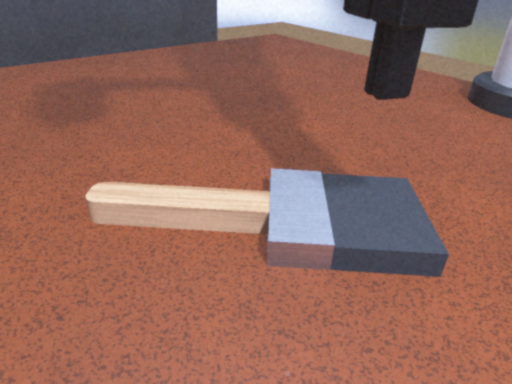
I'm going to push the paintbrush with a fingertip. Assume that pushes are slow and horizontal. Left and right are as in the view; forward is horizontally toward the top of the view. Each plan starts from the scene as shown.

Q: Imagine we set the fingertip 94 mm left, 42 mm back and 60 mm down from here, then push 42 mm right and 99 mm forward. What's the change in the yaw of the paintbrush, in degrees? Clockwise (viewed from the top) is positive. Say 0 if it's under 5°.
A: 44

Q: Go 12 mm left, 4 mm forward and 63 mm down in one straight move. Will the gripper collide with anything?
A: Yes.

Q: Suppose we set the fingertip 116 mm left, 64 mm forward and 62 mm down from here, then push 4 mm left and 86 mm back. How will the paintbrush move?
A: It slides, and turns counterclockwise by about 25° (seen from above).

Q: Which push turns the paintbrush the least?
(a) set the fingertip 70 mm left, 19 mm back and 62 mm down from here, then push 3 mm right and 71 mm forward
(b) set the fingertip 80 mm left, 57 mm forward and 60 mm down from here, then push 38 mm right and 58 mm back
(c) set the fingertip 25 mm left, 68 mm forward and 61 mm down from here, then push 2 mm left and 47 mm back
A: (c)

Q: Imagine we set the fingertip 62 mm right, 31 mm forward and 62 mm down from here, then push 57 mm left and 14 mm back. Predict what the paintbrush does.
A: It slides along with almost no turn.

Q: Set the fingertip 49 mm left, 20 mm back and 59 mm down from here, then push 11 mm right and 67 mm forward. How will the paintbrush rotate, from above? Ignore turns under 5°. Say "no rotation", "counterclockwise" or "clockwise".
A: clockwise

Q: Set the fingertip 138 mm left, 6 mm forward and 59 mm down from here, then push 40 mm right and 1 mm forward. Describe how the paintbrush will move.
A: It slides along with almost no turn.

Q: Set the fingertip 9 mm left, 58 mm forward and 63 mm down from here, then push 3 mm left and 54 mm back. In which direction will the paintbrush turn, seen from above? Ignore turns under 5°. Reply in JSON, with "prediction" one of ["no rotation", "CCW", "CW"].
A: {"prediction": "CW"}

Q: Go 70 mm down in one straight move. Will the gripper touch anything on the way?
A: Yes

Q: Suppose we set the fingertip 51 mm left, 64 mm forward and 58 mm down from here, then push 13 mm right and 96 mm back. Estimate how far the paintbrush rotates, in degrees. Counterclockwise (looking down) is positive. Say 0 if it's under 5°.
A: 42
